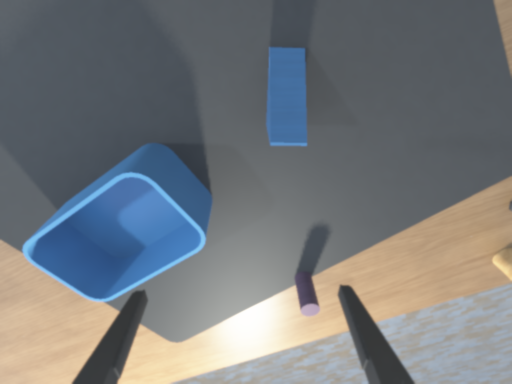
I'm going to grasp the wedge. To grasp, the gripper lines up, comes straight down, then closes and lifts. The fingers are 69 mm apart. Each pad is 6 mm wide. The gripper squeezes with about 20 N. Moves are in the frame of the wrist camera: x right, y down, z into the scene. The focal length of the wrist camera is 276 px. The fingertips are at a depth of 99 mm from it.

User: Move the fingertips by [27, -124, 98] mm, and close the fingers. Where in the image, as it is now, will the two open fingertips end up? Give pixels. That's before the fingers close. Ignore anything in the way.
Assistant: [238, 68] and [334, 68]

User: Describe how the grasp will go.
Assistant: It's held firmly, and lifts cleanly.

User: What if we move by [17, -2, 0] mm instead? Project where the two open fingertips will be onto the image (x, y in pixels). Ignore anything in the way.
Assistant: [195, 290] and [386, 285]

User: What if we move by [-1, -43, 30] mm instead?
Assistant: [170, 178] and [317, 175]
